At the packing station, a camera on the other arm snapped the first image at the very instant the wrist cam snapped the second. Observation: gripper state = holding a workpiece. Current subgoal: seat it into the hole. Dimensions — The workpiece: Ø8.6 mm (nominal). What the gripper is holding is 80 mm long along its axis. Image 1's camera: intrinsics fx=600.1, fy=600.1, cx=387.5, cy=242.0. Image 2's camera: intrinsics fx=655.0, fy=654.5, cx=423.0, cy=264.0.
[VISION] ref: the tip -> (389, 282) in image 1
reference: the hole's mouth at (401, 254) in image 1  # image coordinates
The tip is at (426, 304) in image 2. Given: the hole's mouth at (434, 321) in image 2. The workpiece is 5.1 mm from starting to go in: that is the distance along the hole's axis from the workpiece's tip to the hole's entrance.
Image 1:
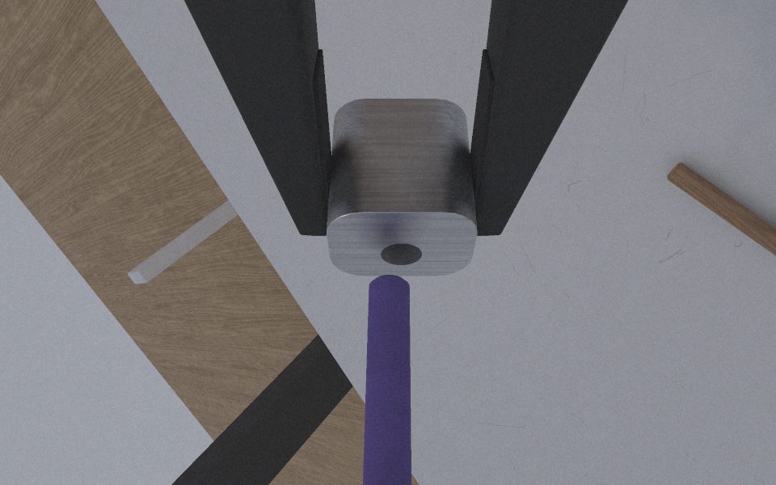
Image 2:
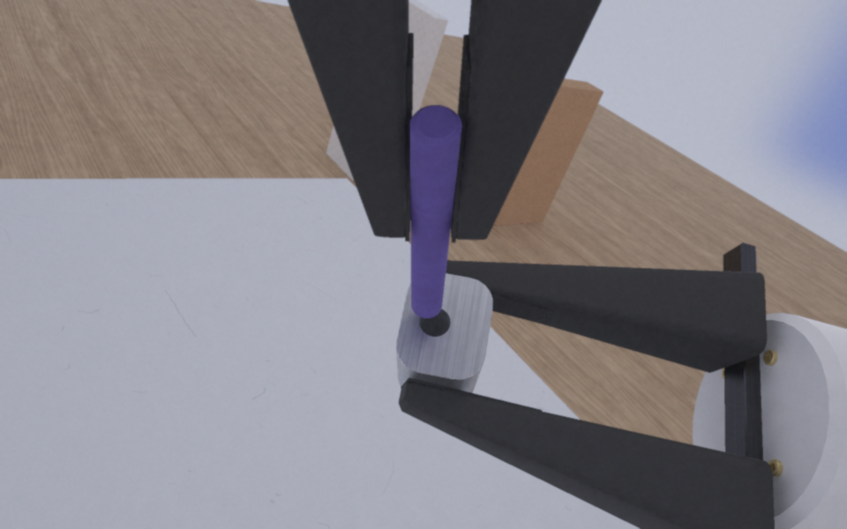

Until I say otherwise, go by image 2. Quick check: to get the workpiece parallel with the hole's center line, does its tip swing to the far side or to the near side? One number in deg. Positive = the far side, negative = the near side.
1
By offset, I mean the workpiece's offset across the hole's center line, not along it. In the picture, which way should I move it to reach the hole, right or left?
right
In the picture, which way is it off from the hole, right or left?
left
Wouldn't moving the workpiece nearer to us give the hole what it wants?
Yes
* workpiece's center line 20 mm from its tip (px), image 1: (388, 373)
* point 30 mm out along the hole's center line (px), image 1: (403, 393)
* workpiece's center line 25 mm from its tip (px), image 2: (428, 265)
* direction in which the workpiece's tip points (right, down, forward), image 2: [-0.02, 0.43, 0.90]
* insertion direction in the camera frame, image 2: [-0.02, 0.42, 0.91]
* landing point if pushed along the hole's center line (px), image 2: (426, 311)
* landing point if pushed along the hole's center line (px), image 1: (389, 261)
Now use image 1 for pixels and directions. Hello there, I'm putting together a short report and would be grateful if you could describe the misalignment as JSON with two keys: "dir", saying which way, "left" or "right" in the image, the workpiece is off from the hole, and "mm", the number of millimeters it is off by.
{"dir": "left", "mm": 3}
